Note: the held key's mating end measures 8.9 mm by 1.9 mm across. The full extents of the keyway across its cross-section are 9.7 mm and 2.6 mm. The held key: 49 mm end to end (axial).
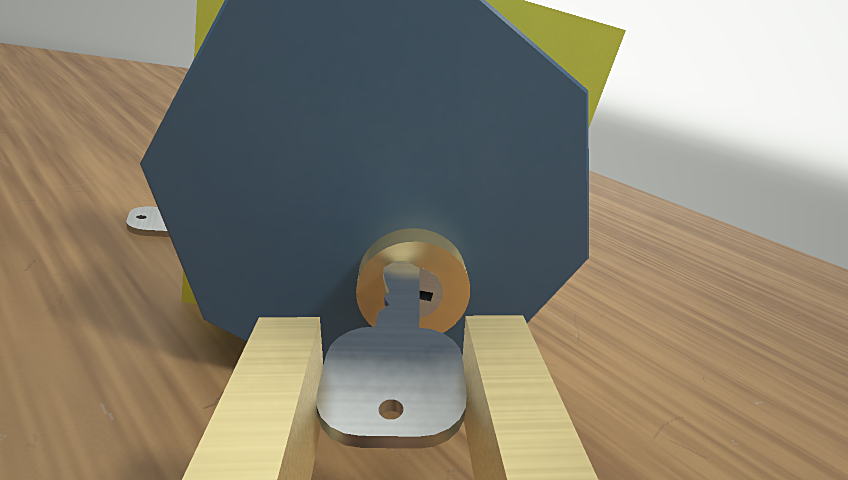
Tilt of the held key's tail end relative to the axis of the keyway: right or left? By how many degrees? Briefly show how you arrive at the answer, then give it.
Tip at [401, 264]
30 mm back along its center line: [395, 351]
If it were straight, that would be at [403, 337]
The difference has a component of 9.0 px left
At about 5.38 px/mm, that's 9.0 / 5.38 = 1.7 mm
Its tail end leans asin(1.7 / 30) = 3° that way, so its tip points right
Answer: 3° left
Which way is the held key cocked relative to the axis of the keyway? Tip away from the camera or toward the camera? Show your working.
If it were straight, the held key would be seen about 27° from end-on
It's seen about 33° from end-on
Its tail end leans 33 - 27 = 6° away from the camera, so its tip points toward the camera
Answer: Toward
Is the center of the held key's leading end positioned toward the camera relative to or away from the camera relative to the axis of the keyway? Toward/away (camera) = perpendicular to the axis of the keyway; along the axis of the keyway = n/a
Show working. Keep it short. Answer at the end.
Tip at [401, 264], keyway at [413, 293]
Gap along the axis ≈ 0.3 mm
Pushed straight in, it lands at [401, 263]
Its miss has a component of 30.6 px toward the camera
Scale that way ≈ 3.55 px/mm
Offset = 30.6 / 3.55 = 8.6 mm
Answer: Toward
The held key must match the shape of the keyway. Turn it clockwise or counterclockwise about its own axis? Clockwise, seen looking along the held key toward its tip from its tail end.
Clockwise
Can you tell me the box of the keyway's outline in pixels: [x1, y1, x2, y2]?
[393, 285, 433, 301]
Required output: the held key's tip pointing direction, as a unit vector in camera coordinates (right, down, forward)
[-0.01, -0.50, 0.87]
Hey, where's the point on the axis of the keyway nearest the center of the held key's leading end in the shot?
[413, 294]
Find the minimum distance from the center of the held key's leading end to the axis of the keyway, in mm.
9.0
